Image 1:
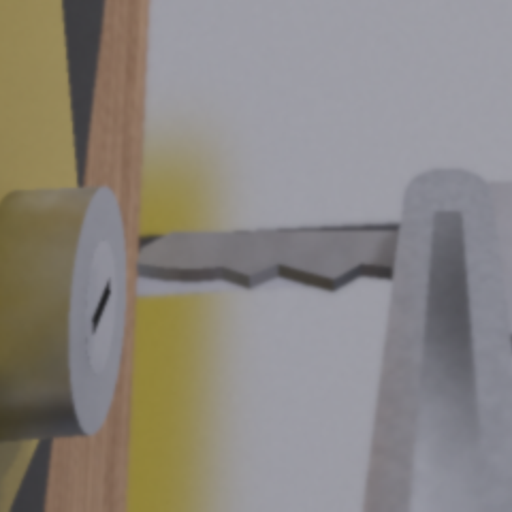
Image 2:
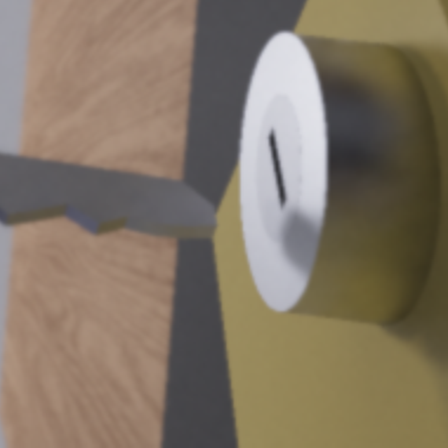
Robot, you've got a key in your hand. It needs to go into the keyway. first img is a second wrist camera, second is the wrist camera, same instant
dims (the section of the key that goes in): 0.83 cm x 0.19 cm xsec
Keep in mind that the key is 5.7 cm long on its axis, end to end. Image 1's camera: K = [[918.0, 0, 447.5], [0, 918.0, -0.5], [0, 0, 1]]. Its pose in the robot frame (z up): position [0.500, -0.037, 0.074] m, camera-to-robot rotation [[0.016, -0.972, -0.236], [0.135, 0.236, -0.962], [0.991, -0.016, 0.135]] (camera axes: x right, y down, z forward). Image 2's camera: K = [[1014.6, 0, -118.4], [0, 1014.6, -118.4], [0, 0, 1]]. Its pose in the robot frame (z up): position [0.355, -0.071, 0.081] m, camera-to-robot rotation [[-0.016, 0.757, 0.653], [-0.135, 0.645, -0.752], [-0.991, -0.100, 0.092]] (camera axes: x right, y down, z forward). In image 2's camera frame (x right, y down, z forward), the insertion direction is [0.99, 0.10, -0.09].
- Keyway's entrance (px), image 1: (101, 305)
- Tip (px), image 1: (139, 262)
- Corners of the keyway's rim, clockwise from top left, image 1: (108, 277), (110, 293), (92, 336), (91, 319)
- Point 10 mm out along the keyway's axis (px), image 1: (192, 300)
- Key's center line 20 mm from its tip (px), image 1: (324, 261)
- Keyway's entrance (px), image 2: (277, 167)
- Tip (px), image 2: (213, 221)
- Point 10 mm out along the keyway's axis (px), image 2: (174, 154)
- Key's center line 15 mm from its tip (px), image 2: (66, 198)
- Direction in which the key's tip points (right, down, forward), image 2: [0.99, 0.14, -0.06]
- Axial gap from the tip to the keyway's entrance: 5.0 mm
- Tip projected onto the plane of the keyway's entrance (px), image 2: (264, 228)
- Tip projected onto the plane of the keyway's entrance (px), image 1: (91, 264)
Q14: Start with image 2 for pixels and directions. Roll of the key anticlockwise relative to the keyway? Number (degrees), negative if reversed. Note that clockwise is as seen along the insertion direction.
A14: 10
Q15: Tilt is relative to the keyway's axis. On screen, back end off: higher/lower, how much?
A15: Higher, 2°
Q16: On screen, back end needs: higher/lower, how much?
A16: Lower, 2°
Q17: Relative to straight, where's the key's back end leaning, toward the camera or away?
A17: It's leaning toward the camera.
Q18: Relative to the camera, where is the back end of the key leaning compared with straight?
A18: Toward the camera
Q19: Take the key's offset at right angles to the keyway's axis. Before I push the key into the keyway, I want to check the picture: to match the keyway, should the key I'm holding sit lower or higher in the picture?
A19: higher
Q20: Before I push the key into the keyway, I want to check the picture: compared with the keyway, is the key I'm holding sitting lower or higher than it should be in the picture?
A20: lower
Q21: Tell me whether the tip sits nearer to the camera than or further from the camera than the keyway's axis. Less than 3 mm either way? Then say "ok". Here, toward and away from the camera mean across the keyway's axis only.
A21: Further
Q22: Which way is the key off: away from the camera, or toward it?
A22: away
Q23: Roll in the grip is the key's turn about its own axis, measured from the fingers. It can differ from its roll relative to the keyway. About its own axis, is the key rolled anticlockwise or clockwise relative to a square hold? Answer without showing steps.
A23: Clockwise
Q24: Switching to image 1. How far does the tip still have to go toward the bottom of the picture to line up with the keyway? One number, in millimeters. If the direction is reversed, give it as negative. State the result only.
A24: 4.4
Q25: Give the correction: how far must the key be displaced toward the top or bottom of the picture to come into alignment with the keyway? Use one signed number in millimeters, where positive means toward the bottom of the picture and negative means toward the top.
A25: +4.4 mm
